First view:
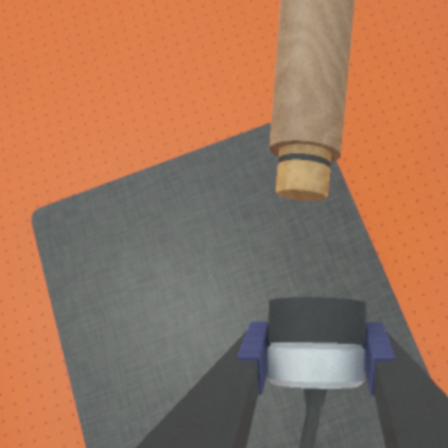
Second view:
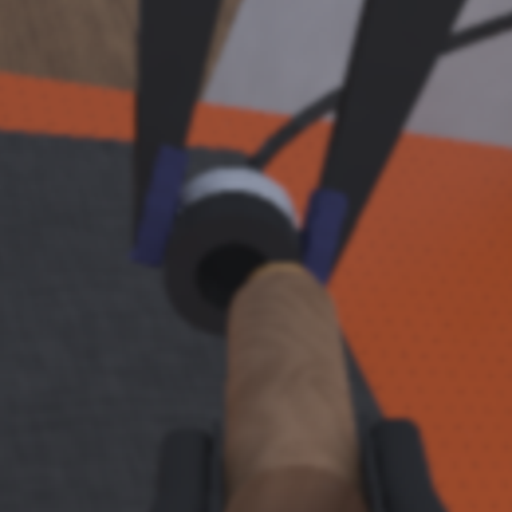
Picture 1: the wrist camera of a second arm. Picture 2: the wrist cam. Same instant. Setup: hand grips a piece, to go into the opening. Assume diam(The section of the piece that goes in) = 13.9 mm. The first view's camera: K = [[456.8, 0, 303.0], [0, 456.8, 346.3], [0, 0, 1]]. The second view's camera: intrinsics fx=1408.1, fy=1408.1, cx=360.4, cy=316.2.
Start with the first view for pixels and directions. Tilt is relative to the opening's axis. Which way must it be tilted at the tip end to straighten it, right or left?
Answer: right
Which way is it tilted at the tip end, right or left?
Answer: left
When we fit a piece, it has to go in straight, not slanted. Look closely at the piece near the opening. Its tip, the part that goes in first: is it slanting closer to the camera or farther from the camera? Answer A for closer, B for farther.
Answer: B
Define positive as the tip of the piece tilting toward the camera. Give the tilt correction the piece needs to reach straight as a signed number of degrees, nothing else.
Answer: 6.5
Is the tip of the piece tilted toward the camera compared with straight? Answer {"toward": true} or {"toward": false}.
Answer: {"toward": false}
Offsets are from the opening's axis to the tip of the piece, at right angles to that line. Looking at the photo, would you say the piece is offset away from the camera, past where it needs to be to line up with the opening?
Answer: No
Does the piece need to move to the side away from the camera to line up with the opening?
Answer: Yes
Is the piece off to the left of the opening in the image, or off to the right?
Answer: It's off to the left.
